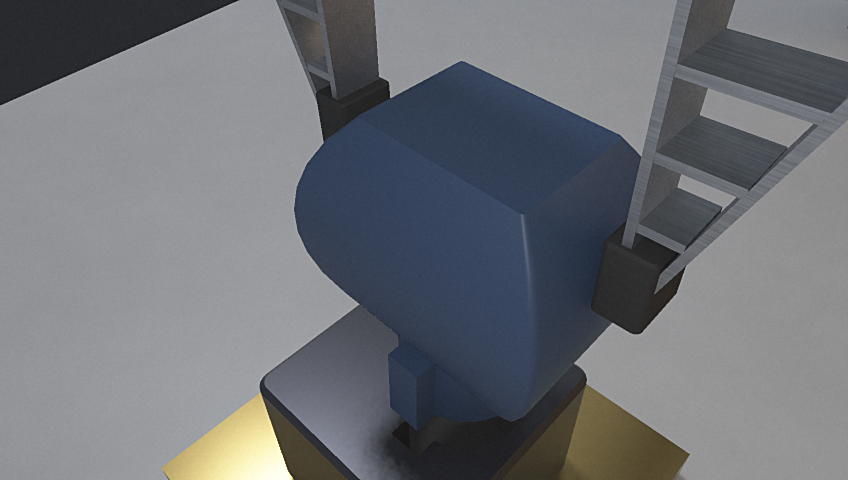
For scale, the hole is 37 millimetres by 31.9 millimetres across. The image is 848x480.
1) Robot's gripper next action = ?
It's lined up and straight, so push it straight in.
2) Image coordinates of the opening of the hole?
(463, 388)
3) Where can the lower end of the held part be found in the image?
(464, 366)
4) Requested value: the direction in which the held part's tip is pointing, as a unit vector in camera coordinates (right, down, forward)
[-0.01, 0.71, 0.70]
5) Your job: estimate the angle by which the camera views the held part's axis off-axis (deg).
34
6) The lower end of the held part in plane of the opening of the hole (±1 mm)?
No
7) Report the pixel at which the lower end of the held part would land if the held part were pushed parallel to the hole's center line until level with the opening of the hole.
(463, 387)
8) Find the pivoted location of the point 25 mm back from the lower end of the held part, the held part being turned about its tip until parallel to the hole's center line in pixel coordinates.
(466, 296)
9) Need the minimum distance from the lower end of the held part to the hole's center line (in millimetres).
0.4
